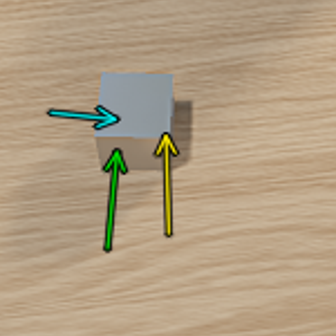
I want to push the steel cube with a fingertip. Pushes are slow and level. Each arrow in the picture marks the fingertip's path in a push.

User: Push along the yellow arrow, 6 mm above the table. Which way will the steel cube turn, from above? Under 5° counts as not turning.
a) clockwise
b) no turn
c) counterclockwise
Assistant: c
